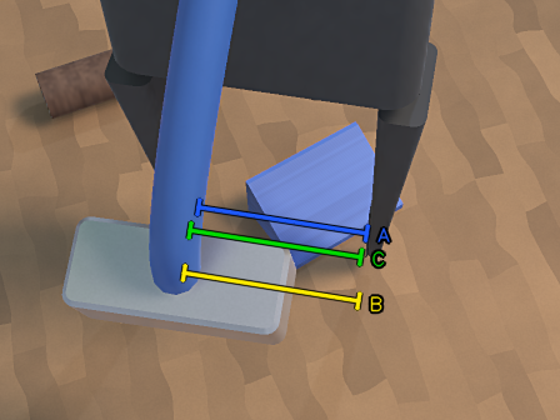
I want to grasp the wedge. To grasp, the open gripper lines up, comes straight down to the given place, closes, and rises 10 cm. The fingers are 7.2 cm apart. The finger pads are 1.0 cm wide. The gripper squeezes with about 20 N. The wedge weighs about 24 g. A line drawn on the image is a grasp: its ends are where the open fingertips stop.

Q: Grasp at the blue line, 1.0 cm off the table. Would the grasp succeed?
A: No
